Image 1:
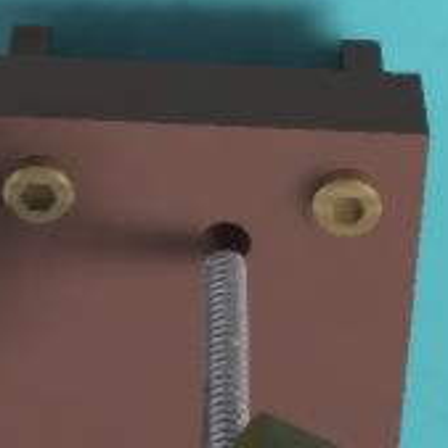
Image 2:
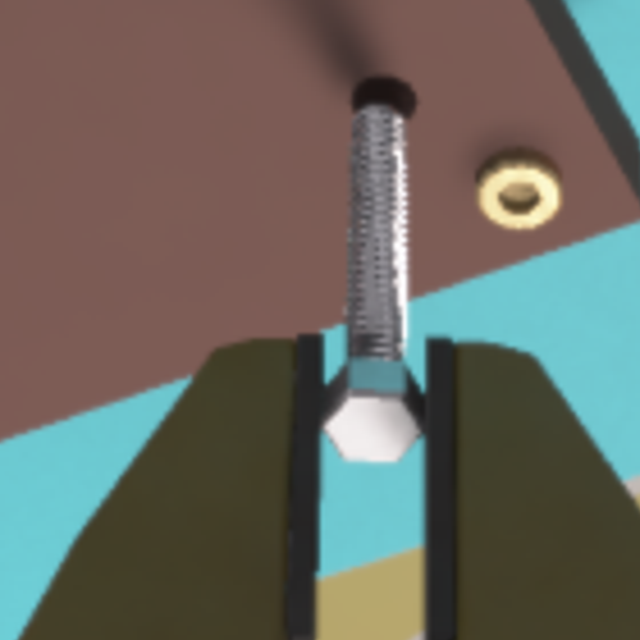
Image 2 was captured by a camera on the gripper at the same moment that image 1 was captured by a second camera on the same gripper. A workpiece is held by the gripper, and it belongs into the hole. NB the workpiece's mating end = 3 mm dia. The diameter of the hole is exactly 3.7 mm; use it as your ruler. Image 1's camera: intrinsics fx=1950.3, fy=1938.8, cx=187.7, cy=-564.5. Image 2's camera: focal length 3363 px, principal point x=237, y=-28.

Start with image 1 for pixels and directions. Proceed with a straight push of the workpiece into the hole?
Yes. It's lined up and straight, so guide it straight in.
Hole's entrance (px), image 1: x=225, y=242
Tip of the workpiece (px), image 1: x=225, y=266
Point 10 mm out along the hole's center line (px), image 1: x=225, y=350
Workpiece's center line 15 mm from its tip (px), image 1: x=225, y=436
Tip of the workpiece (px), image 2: x=377, y=125
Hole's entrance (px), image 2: x=383, y=101
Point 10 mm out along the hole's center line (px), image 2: x=380, y=217
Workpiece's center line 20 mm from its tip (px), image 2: x=374, y=368
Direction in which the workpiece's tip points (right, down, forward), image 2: [0.04, -0.57, 0.82]
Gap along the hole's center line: 0.19 cm
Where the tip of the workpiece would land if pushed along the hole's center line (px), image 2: x=378, y=104
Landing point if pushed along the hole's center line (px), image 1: x=225, y=246
